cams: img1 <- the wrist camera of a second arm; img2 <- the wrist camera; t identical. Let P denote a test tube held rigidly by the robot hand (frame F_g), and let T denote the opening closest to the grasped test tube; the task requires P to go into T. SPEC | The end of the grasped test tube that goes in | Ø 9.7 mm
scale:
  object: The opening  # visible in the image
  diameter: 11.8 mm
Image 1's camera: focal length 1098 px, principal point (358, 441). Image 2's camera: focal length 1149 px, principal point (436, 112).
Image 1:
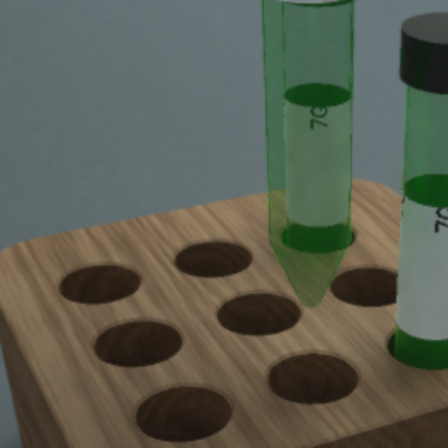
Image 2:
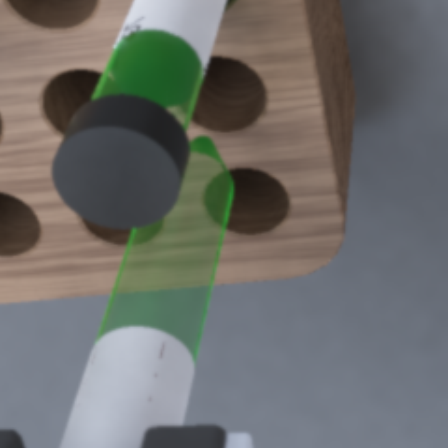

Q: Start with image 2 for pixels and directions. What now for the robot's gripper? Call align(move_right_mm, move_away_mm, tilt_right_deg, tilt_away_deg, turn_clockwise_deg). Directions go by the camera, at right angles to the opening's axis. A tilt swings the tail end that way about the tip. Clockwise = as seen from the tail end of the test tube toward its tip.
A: align(0.6, -0.2, 0, 0, 0)

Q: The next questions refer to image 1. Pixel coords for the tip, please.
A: (310, 302)

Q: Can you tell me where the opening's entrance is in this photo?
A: (312, 376)

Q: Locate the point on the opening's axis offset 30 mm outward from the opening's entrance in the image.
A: (311, 157)

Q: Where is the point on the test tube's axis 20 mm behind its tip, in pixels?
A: (309, 149)

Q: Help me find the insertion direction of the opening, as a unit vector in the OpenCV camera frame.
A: [-0.02, 0.79, 0.61]

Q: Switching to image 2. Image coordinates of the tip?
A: (203, 143)

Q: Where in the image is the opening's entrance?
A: (220, 96)

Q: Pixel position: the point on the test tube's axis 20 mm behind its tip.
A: (174, 247)

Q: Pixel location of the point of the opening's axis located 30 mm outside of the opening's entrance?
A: (181, 243)

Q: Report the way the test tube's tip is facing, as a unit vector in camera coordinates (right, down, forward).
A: [-0.01, -0.54, 0.84]

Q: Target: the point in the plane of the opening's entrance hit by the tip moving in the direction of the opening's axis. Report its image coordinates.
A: (216, 96)

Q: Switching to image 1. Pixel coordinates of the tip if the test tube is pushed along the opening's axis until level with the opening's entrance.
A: (311, 373)

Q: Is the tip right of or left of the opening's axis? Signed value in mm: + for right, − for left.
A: -0.2
